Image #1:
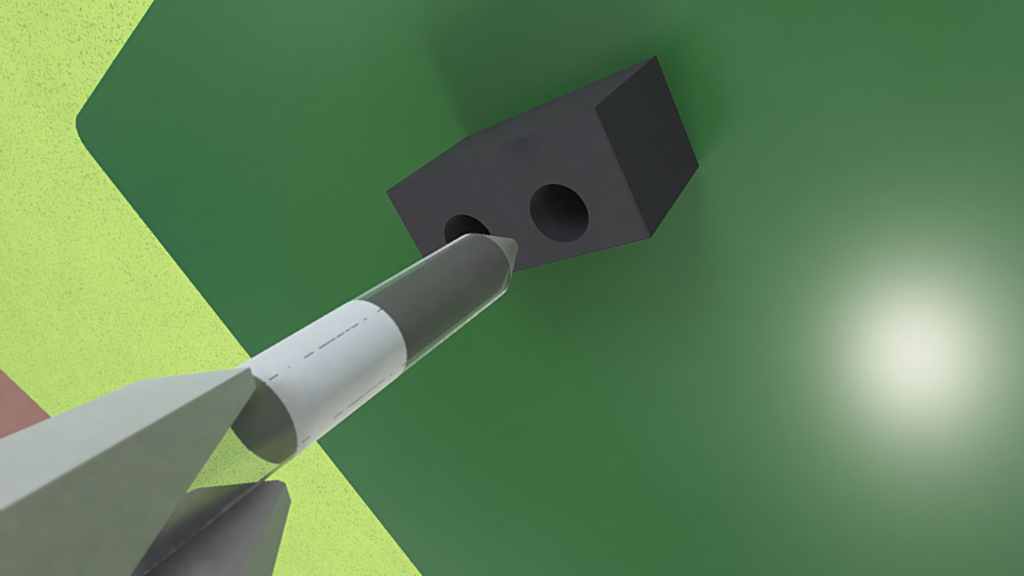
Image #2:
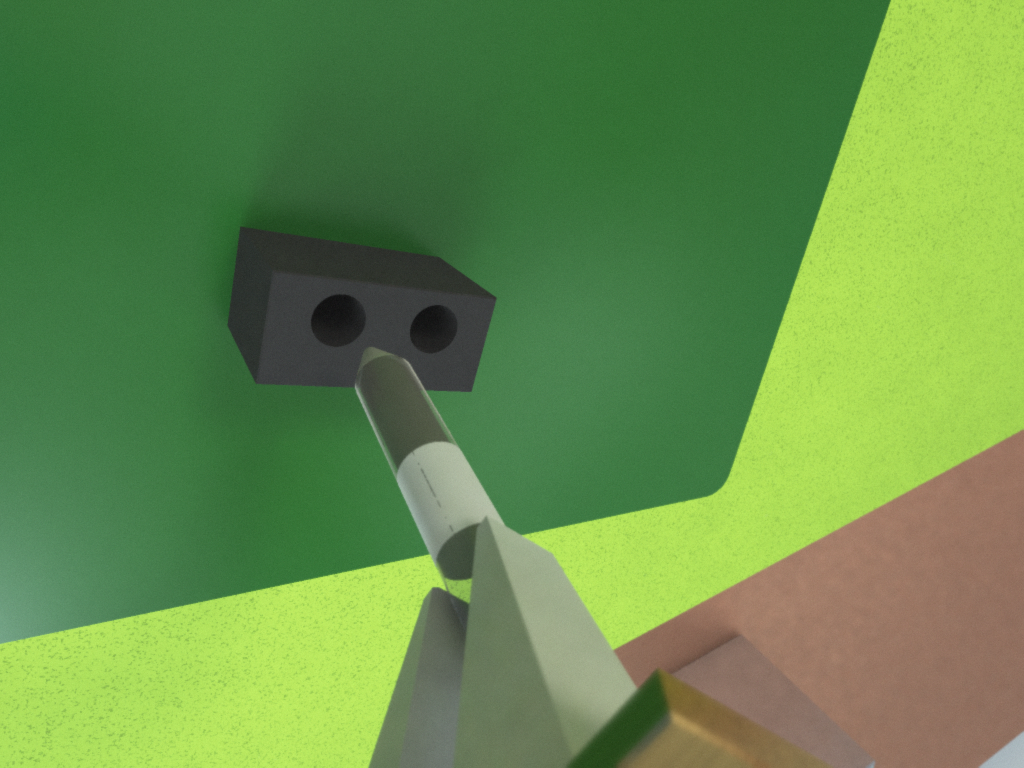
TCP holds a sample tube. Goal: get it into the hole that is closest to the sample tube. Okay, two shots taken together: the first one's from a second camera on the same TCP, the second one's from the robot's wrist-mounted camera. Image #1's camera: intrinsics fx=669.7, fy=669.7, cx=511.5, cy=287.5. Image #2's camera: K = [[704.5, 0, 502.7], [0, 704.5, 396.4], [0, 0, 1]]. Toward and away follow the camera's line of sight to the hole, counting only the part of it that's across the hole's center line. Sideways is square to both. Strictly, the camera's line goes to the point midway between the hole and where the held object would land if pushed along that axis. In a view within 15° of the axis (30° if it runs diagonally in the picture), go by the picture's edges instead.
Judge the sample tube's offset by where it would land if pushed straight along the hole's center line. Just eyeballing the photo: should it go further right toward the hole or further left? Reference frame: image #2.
It should go further left.
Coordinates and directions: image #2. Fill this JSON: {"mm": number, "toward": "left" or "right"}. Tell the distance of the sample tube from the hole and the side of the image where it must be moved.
{"mm": 3, "toward": "left"}
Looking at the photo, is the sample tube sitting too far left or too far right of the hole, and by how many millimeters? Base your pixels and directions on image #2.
Too far right, 3 mm
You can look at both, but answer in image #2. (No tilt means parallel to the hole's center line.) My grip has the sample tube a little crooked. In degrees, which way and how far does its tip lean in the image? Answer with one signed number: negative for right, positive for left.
-4°
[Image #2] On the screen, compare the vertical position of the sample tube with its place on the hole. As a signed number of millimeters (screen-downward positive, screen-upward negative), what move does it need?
-3 mm
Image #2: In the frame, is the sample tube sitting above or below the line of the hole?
Below
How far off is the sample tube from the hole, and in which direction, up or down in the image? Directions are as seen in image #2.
3 mm down
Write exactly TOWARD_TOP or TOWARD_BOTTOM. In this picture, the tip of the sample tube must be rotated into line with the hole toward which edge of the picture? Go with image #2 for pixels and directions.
TOWARD_BOTTOM
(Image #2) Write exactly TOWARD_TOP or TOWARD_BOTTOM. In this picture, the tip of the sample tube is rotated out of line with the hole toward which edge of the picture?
TOWARD_TOP
